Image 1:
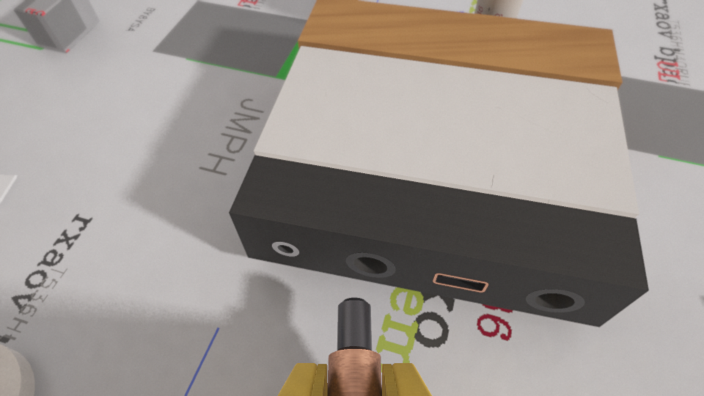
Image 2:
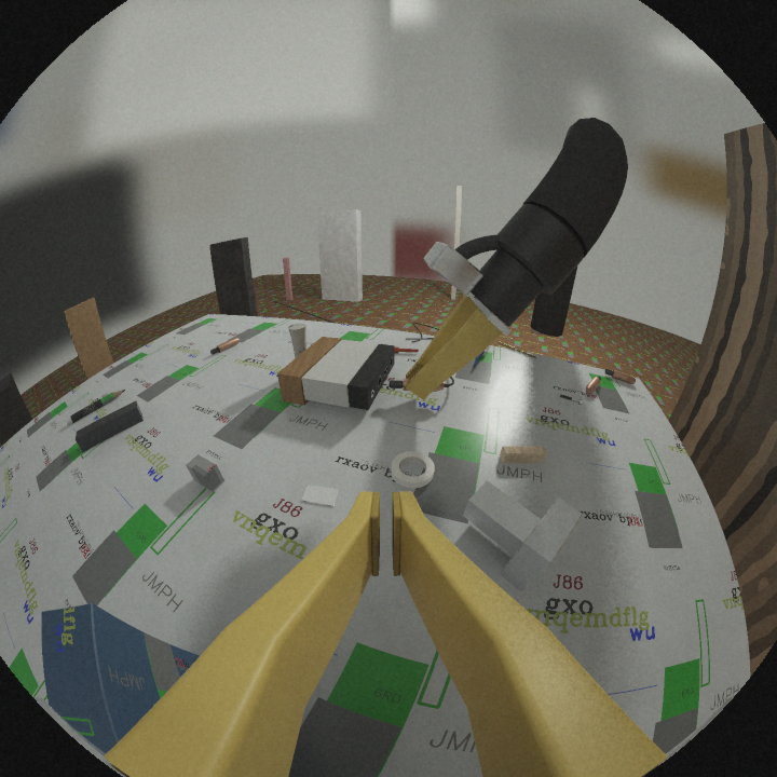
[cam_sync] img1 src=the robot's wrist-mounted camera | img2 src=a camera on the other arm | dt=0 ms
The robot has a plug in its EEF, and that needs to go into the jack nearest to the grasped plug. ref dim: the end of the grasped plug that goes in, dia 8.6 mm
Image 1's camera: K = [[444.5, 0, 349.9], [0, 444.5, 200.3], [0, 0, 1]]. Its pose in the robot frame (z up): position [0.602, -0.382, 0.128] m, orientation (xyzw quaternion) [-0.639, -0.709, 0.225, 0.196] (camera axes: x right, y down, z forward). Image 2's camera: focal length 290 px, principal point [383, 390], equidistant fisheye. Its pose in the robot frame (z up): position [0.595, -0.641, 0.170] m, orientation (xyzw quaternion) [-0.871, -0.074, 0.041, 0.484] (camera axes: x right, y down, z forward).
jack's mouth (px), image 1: [370, 265]
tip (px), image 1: [354, 301]
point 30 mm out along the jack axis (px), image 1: [346, 378]
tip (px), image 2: [389, 384]
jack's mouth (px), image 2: [379, 381]
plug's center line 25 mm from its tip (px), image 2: [413, 384]
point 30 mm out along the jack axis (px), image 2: [407, 385]
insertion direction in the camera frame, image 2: [-0.96, -0.15, 0.23]
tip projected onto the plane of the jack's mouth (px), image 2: [379, 382]
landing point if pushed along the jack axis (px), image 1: [362, 264]
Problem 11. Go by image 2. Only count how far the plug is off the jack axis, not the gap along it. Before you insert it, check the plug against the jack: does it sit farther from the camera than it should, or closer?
Closer
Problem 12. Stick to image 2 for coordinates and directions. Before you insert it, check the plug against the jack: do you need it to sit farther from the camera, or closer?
Farther
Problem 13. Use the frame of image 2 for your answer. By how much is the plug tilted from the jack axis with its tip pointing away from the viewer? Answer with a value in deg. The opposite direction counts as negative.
-10
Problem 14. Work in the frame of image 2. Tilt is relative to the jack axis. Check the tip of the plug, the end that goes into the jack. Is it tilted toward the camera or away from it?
Toward the camera
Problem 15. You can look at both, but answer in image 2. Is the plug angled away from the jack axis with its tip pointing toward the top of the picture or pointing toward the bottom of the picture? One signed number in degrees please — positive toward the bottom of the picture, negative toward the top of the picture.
7
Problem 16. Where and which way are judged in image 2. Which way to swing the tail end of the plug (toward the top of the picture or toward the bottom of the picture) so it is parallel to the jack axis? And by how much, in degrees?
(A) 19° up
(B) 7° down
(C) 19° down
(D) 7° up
B
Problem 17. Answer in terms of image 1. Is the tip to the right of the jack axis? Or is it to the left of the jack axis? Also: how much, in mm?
left, 2.1 mm
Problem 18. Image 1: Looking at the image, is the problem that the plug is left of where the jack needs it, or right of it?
It's left of it.
